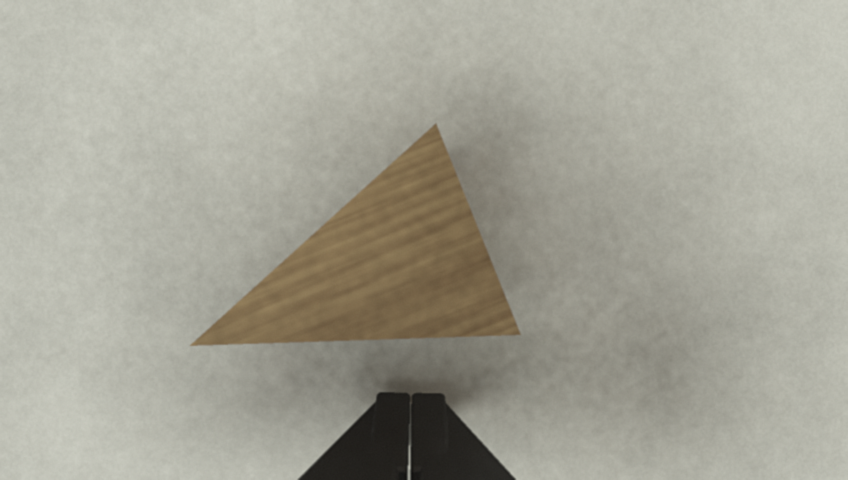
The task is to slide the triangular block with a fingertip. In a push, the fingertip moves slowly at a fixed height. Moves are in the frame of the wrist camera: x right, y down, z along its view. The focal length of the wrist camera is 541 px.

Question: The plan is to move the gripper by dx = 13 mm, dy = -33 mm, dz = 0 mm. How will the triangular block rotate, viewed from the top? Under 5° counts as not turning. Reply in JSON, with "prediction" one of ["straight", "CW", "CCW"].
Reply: {"prediction": "CCW"}

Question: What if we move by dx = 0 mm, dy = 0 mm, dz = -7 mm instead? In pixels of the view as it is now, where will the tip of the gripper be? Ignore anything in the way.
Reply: [409, 433]

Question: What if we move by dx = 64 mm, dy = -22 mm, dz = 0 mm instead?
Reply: [741, 308]
